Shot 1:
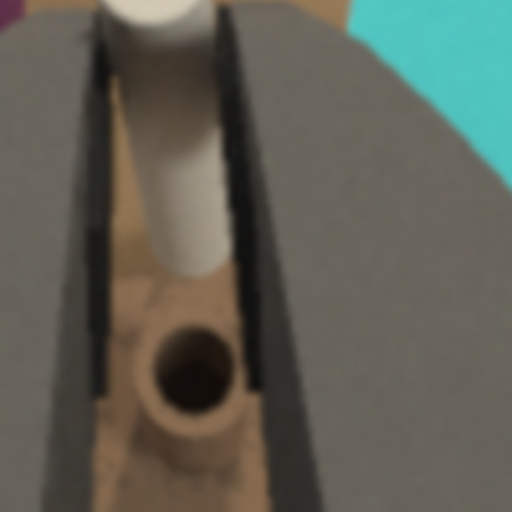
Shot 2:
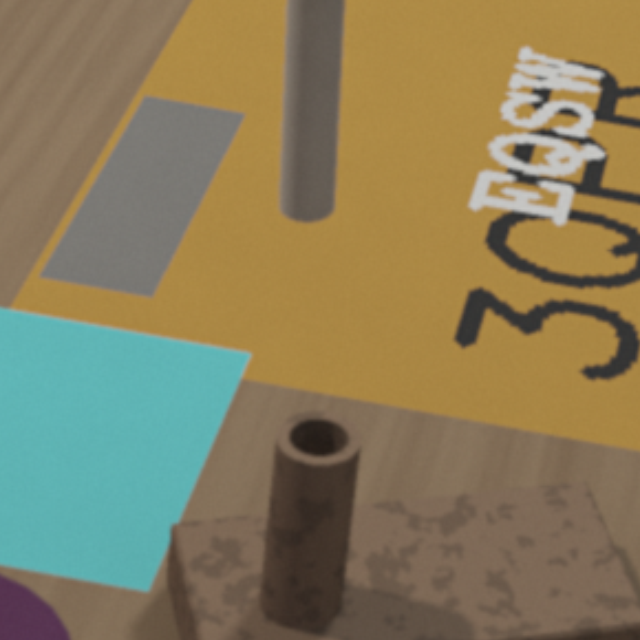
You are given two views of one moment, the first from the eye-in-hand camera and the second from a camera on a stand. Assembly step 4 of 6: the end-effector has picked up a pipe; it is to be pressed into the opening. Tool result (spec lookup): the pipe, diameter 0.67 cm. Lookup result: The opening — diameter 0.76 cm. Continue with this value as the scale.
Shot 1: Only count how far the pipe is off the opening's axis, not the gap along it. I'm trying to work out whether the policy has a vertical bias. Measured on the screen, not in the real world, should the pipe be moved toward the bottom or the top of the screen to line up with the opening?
Bottom

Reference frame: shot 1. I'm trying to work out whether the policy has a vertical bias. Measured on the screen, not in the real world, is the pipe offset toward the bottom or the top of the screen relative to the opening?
Top

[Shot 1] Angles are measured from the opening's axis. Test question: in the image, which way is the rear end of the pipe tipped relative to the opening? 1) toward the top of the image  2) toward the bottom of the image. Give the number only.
1

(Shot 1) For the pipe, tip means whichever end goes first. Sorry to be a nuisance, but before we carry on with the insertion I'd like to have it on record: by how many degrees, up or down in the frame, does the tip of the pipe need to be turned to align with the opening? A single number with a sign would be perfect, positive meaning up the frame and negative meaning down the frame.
+3°

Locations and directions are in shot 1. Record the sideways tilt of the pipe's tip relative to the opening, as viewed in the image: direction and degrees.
Right, 2°

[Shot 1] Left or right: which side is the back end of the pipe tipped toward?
Left
